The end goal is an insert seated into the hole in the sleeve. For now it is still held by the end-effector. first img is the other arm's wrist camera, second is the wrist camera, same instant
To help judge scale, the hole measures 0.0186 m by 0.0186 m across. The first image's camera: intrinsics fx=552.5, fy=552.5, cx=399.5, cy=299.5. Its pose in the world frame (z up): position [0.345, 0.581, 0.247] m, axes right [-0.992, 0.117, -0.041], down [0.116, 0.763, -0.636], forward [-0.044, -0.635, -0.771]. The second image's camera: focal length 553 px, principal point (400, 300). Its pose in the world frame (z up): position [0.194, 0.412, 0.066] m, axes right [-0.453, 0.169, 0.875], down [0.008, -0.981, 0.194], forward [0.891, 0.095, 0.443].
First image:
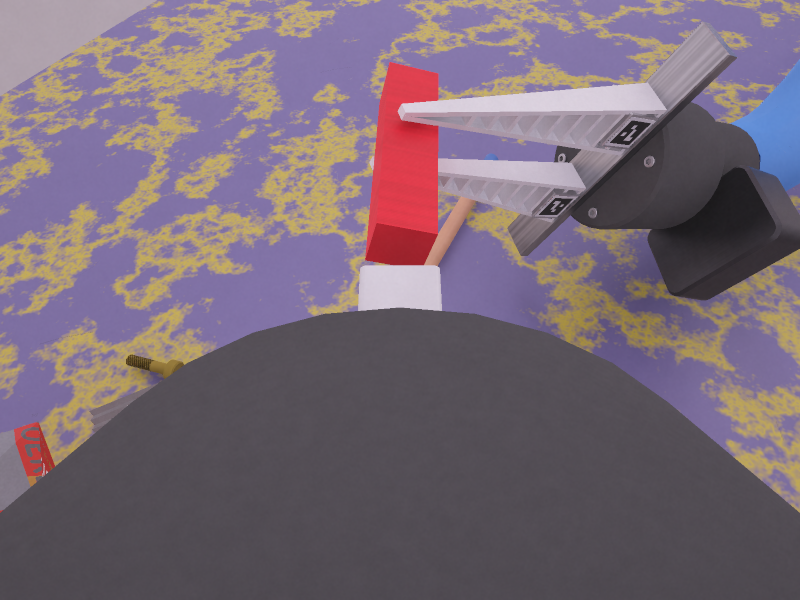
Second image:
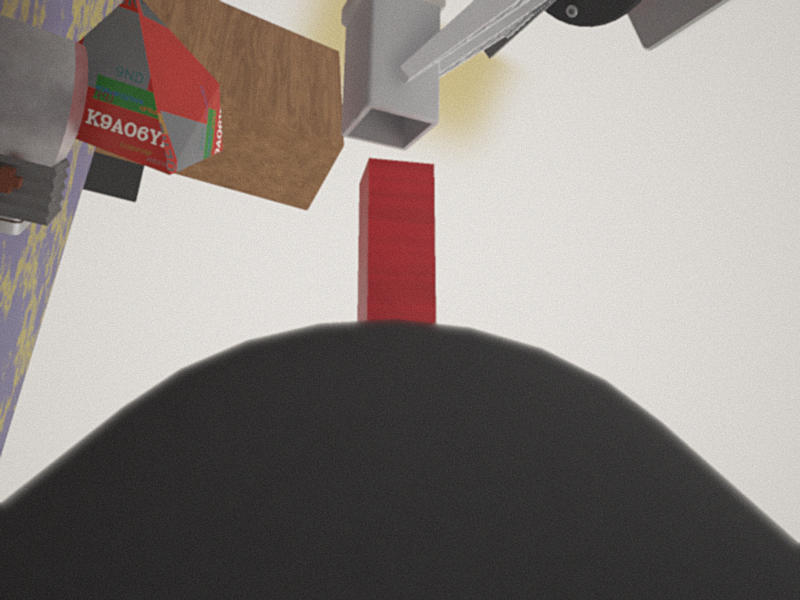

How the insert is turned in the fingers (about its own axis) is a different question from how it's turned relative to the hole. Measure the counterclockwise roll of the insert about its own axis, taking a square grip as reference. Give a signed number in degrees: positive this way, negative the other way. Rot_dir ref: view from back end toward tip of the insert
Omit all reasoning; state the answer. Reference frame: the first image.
-12

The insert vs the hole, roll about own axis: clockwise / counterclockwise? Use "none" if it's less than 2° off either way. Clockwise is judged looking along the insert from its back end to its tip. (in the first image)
Counterclockwise

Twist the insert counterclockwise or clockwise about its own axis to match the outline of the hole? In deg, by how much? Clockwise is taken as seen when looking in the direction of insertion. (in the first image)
13° clockwise

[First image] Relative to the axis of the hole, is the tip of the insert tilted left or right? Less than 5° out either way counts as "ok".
ok

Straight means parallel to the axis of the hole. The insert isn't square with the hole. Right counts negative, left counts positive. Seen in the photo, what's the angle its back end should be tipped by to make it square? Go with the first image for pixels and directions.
2°

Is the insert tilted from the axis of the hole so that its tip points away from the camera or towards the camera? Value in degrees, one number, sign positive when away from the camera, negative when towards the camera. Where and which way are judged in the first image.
+1

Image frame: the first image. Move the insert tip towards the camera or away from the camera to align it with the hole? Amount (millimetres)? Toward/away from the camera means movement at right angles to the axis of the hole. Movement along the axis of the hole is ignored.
2.4 mm away
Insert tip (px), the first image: (400, 247)
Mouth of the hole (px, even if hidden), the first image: (399, 287)
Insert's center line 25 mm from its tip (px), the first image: (403, 187)
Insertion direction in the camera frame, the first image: [0.00, 0.83, -0.56]
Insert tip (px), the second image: (395, 174)
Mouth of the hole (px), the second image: (388, 129)
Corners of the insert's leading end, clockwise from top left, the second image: (368, 157), (434, 163), (418, 188), (359, 183)
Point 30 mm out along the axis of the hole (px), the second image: (385, 229)
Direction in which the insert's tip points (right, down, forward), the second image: [0.00, -0.98, 0.19]
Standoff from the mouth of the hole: 13.1 mm
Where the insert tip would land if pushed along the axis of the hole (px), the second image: (396, 131)
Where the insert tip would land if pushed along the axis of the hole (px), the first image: (400, 283)
